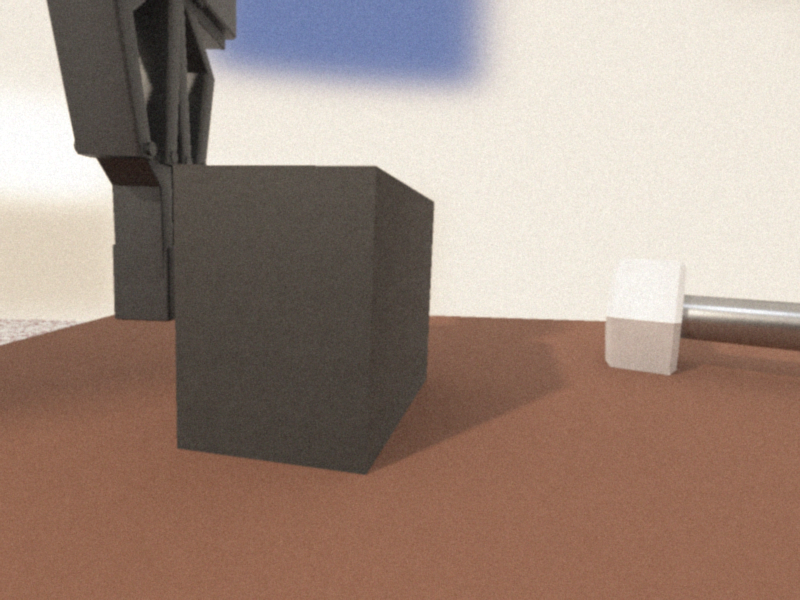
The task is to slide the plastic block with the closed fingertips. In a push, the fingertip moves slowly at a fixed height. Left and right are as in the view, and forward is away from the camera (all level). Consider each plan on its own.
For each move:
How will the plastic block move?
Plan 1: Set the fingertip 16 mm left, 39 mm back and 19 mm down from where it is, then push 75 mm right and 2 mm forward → It slides, and turns counterclockwise by about 30° (seen from above).
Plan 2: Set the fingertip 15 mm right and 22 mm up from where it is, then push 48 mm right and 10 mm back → It slides, and turns counterclockwise by about 20° (seen from above).
